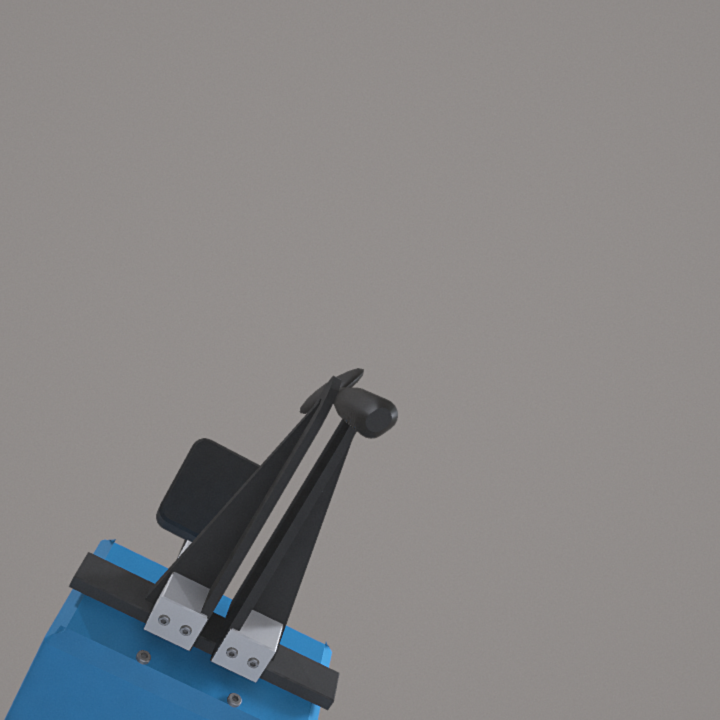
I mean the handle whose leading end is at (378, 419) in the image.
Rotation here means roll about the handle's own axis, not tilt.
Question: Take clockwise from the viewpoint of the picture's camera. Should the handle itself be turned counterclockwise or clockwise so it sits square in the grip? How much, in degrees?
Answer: counterclockwise, 28°
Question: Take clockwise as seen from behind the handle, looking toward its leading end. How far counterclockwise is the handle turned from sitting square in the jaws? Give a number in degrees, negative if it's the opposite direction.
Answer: 28
